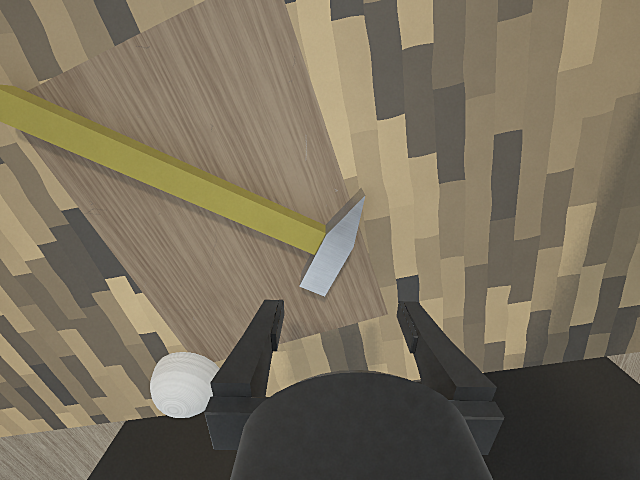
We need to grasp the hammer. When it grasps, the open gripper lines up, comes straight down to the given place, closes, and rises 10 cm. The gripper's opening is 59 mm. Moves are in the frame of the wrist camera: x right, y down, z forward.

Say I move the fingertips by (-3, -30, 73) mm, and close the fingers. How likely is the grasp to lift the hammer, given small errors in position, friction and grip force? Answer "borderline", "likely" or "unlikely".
borderline

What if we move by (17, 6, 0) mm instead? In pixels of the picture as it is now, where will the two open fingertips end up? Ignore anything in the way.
(317, 317) and (430, 319)

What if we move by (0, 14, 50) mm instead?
(293, 309) and (376, 310)
